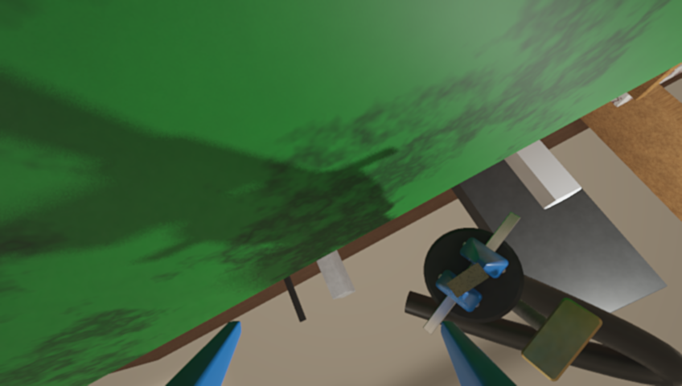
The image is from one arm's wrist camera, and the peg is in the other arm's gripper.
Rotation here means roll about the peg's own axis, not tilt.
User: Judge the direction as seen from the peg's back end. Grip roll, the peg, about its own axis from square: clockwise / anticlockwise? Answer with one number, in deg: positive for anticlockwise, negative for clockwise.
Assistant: 17
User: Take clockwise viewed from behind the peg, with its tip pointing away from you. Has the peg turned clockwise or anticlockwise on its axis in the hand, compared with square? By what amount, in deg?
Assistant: anticlockwise, 17 degrees
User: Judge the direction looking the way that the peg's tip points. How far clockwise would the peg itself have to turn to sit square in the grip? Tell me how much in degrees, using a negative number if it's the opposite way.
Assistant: 17
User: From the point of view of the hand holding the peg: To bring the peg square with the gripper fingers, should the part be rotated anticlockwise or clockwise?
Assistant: clockwise
